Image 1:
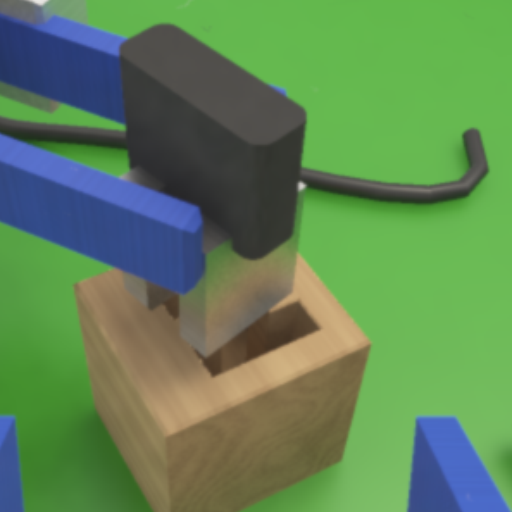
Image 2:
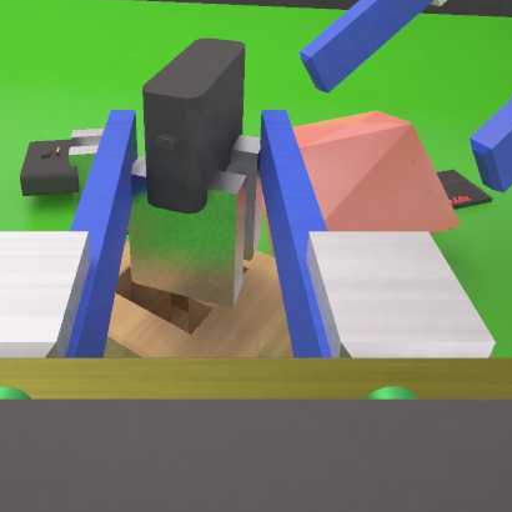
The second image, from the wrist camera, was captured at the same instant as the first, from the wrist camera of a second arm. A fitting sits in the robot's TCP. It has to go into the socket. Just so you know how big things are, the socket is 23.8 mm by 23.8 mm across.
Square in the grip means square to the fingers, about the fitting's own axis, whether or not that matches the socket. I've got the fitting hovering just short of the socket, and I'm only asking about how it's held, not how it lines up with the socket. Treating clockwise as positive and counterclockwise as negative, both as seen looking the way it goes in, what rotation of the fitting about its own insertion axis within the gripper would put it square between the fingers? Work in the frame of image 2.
-20°
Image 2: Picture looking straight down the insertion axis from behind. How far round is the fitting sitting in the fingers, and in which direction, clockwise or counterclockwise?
20° clockwise
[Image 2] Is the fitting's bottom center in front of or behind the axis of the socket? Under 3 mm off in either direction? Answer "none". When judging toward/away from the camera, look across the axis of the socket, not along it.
In front
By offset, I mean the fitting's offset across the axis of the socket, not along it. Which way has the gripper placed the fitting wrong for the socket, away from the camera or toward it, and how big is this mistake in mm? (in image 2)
Toward the camera, 3.9 mm.
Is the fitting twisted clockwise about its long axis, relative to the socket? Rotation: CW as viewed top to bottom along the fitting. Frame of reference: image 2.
No
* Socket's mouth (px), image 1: (236, 309)
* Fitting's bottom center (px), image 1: (208, 294)
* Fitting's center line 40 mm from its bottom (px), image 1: (209, 119)
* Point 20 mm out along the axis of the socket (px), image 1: (240, 236)
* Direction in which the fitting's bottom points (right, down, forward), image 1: [-0.01, 0.57, 0.82]
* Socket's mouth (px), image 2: (178, 276)
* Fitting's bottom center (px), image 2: (199, 262)
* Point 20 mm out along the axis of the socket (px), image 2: (177, 204)
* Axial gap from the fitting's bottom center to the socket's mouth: 7.3 mm
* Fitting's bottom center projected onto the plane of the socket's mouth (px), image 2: (199, 288)
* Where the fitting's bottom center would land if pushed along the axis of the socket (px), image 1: (208, 318)
